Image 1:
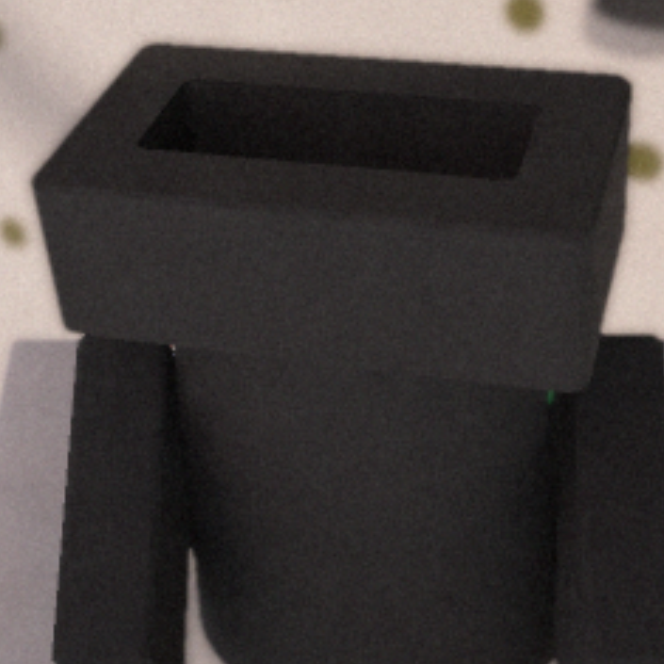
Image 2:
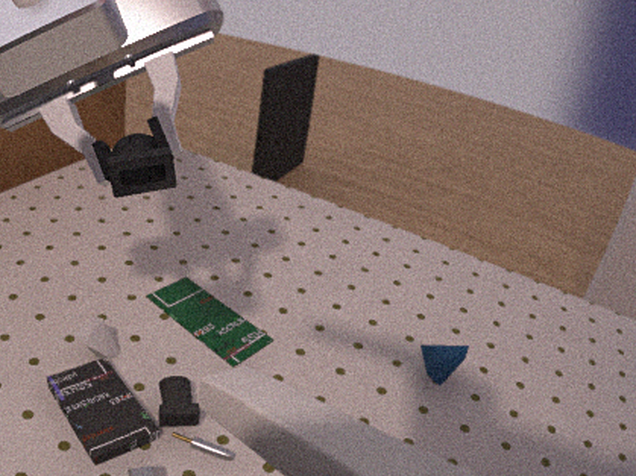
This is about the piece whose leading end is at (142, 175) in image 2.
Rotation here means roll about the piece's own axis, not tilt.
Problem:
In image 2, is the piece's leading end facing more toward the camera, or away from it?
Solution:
Toward
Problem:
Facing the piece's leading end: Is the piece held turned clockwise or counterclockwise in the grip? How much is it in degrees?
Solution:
15 degrees clockwise
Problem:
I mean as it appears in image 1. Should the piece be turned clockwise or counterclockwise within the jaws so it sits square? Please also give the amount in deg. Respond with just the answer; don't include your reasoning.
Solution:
15 degrees counterclockwise
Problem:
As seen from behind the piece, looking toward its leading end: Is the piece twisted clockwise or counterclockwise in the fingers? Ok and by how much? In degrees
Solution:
15 degrees counterclockwise
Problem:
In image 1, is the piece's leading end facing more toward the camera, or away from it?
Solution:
Toward
